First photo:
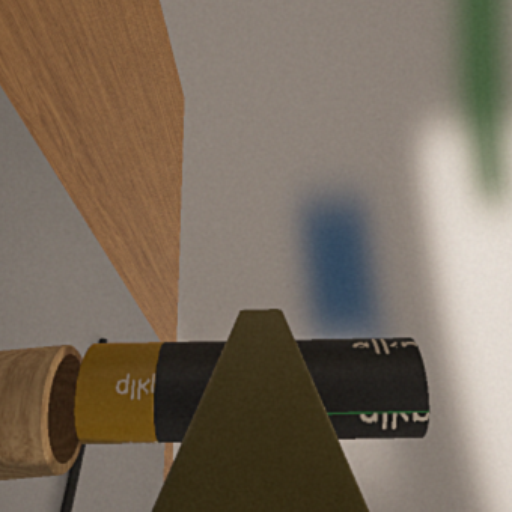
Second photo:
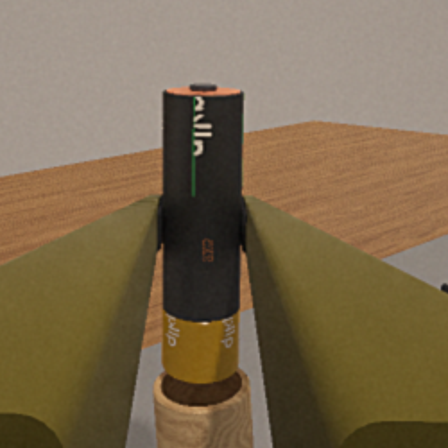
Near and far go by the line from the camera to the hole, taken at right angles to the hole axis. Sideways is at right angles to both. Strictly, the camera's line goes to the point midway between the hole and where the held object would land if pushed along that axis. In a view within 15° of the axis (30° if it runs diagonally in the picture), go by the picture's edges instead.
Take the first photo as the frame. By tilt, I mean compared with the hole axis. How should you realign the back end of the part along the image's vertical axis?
Tilt it up
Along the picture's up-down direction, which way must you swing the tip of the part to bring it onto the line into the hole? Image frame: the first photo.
Downward
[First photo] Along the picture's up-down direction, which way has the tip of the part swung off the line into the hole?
Upward
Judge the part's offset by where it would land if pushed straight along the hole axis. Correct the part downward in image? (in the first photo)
Yes
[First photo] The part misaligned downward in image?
No
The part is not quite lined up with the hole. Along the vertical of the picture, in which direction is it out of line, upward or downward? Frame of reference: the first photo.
Upward
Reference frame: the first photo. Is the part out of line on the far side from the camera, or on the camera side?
On the far side from the camera, 2.6 mm.
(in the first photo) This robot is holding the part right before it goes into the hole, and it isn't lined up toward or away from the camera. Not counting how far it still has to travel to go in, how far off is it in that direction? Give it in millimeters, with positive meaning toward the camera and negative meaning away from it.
-2.6 mm
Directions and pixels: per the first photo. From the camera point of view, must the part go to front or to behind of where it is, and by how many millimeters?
To front, 2.6 mm
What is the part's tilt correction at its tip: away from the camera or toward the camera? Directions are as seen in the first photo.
The tip needs 2° away from the camera.
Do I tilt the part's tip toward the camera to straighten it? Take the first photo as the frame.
No.
